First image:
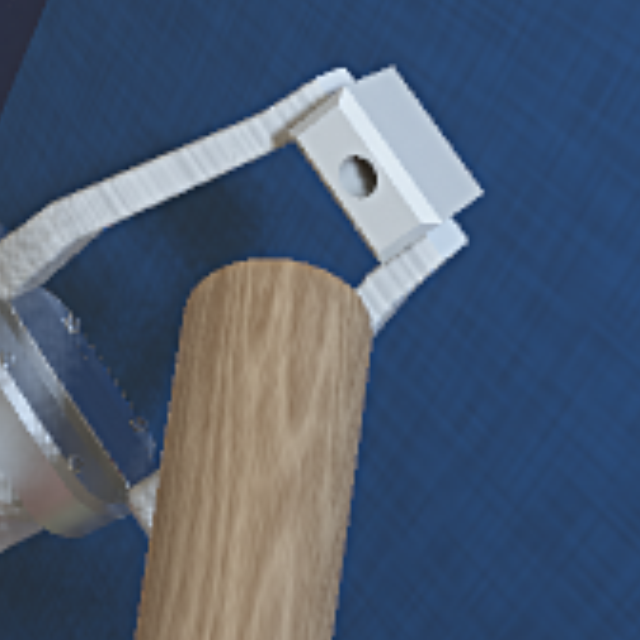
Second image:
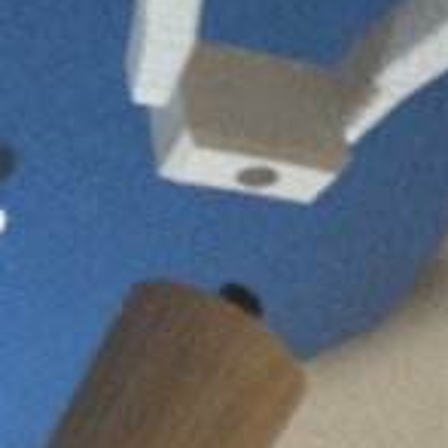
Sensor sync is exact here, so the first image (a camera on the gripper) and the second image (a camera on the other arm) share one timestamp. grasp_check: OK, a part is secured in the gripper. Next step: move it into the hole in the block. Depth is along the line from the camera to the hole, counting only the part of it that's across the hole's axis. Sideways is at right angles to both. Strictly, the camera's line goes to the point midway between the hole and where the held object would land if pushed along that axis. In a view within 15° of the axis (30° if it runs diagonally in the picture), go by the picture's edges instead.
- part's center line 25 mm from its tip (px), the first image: (268, 393)
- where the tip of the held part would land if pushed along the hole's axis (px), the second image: (222, 146)
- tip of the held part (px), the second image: (243, 297)
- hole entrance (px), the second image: (257, 177)
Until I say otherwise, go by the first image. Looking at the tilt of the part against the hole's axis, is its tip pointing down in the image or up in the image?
up
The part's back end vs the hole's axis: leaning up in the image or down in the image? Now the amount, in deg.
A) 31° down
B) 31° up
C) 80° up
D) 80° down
A
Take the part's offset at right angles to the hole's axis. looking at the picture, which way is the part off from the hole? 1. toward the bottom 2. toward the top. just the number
1
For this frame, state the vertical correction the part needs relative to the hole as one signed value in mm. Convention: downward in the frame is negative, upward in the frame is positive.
+10.7 mm
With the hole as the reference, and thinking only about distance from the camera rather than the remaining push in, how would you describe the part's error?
Further from the camera than the target
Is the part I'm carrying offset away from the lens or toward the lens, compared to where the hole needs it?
It's offset away from the lens.
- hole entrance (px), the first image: (357, 177)
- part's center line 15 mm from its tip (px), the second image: (201, 369)
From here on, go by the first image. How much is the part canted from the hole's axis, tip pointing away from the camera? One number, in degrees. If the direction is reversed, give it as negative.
+7
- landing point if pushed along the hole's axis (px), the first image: (358, 240)
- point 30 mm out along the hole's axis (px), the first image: (277, 220)
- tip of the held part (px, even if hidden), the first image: (283, 288)
